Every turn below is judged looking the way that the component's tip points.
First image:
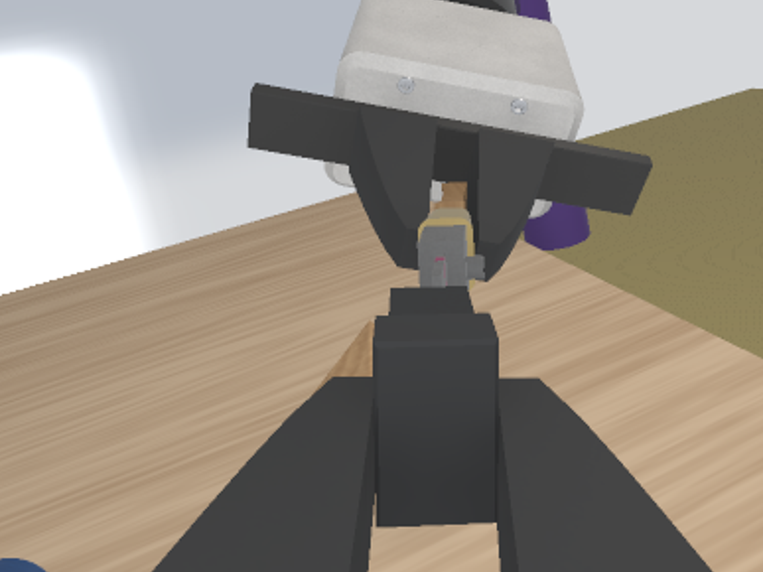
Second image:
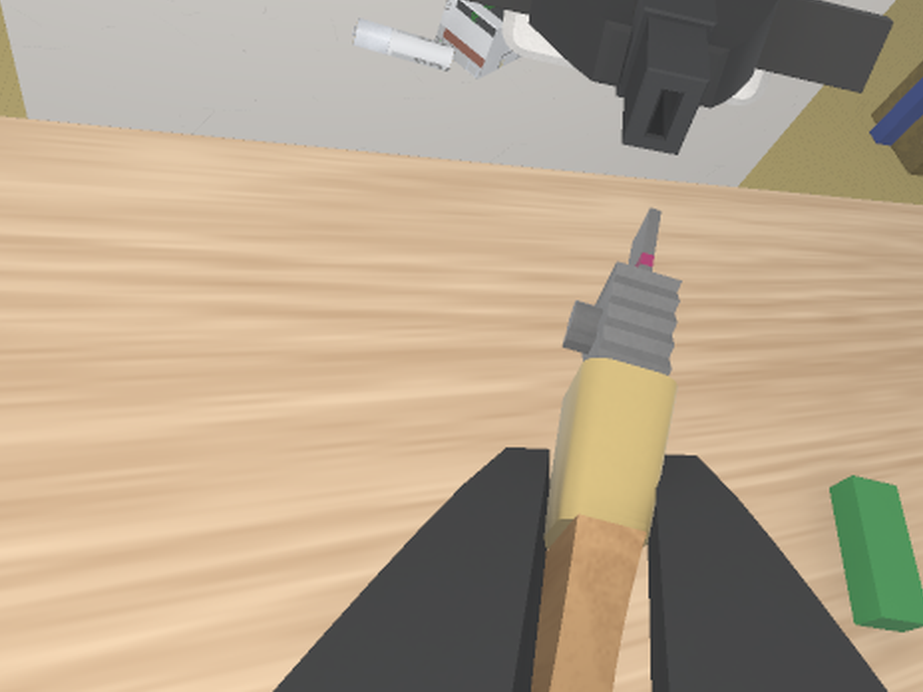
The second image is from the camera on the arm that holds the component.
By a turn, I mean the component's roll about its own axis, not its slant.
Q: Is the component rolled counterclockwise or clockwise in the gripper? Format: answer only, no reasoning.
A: clockwise
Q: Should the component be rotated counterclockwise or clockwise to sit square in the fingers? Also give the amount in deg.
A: counterclockwise, 14°
